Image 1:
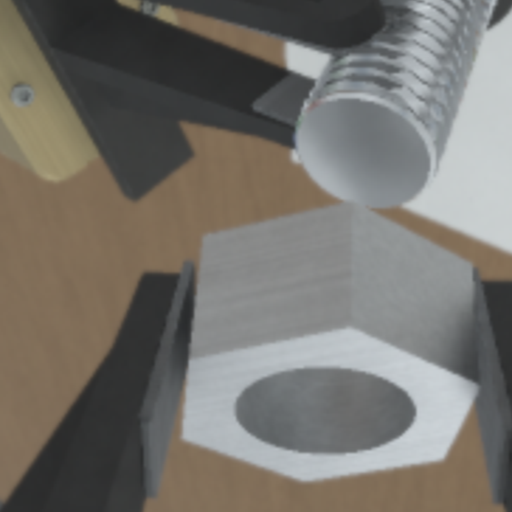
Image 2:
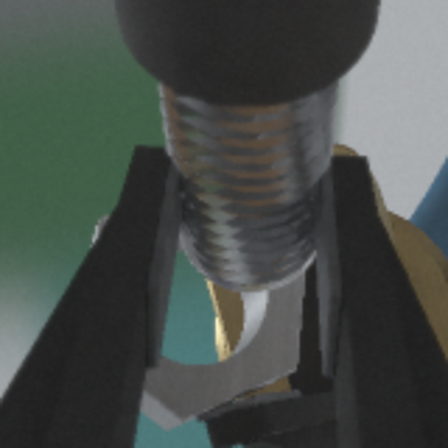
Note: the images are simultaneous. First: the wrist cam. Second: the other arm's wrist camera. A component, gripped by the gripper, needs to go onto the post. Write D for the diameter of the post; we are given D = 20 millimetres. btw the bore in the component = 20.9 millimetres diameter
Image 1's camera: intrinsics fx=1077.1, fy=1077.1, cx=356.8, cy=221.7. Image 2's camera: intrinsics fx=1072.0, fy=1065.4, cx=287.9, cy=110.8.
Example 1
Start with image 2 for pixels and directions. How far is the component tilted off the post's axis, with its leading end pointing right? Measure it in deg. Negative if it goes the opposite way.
11

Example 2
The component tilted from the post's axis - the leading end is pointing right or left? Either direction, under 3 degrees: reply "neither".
right

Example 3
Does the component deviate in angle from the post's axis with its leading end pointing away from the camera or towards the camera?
towards

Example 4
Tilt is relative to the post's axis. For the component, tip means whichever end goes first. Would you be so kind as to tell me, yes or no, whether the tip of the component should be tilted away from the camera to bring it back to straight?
Yes

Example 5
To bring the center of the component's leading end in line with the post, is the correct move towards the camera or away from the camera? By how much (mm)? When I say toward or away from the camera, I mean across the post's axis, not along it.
1 mm away

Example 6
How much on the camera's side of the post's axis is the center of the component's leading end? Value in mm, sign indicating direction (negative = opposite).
1
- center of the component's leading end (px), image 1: x=328, y=291
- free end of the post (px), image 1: x=362, y=155
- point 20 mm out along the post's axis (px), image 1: x=317, y=260
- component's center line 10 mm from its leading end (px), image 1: x=326, y=360
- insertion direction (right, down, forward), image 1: [0.27, -0.66, 0.70]
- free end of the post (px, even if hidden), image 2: x=251, y=229
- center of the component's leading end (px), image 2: x=198, y=293
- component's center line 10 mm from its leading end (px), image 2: x=188, y=306
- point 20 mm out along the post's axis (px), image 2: x=252, y=290
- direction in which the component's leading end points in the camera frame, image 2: [0.23, -0.35, -0.91]
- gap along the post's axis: 17 mm
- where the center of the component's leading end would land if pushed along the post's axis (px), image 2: x=191, y=240
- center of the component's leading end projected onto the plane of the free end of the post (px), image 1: x=365, y=202
